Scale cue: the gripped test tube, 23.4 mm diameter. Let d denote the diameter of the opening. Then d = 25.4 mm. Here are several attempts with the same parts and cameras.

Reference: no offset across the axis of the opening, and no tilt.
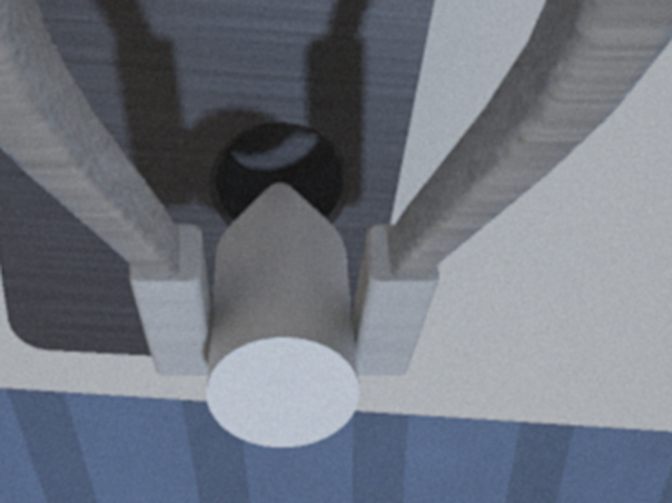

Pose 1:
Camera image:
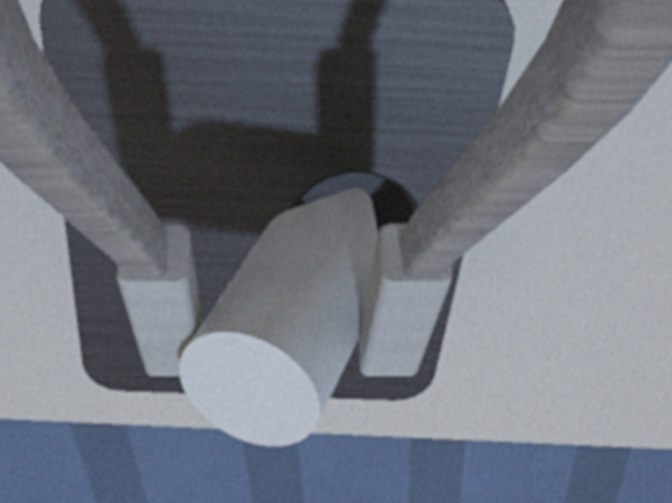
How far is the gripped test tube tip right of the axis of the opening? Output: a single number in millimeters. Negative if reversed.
1

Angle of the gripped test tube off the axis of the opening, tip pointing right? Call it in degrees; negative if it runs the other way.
21.2

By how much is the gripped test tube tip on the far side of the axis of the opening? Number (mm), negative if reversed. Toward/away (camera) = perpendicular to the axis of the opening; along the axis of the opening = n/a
-9
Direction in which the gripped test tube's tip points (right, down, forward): [0.36, -0.67, 0.65]

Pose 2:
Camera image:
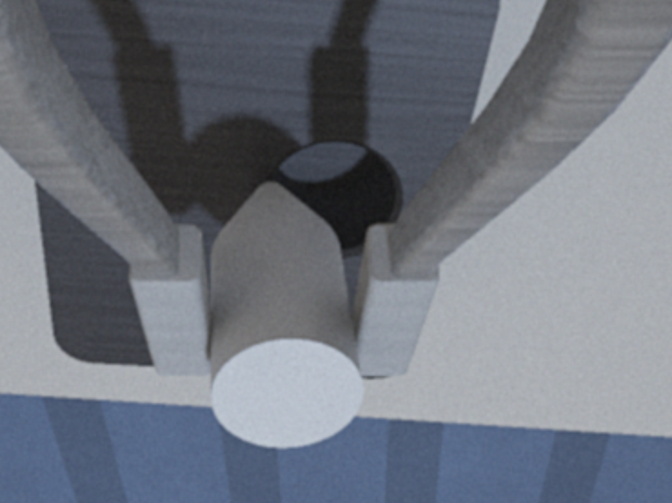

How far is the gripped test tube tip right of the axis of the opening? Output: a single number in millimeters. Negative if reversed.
-12

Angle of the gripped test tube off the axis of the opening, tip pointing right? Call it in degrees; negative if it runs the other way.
-2.8

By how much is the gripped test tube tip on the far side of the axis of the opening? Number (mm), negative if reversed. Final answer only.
-3
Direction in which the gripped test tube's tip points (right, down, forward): [-0.05, -0.71, 0.70]

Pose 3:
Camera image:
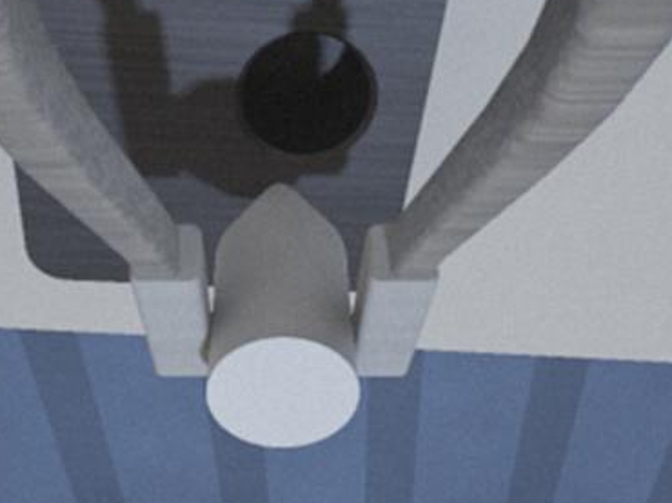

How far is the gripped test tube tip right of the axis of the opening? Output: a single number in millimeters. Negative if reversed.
-7

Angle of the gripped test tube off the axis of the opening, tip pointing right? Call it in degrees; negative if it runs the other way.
1.2

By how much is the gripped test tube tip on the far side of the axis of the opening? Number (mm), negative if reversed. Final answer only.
13
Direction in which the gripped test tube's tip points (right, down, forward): [0.00, -0.71, 0.71]
